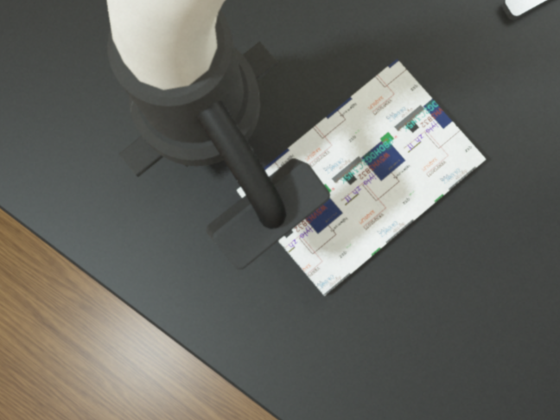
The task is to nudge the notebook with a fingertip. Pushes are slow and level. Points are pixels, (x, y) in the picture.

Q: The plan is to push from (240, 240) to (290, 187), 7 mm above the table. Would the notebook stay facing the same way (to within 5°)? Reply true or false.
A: false
